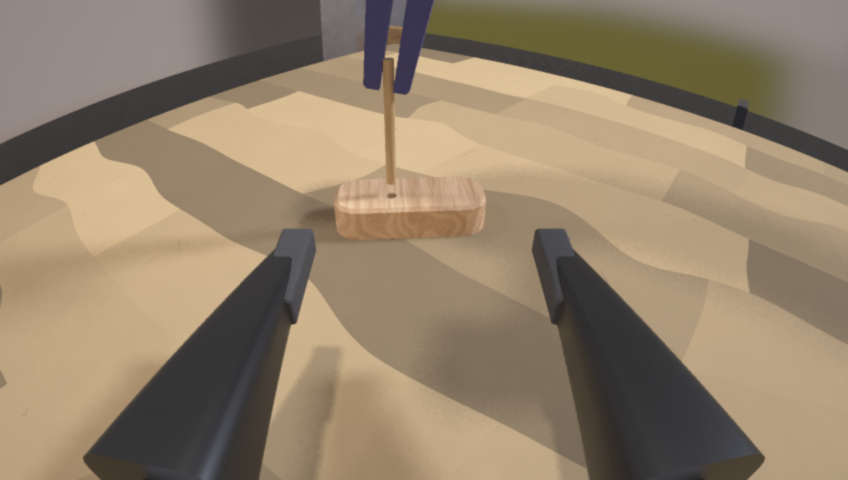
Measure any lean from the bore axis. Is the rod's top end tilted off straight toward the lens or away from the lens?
Toward the lens, 3 degrees.
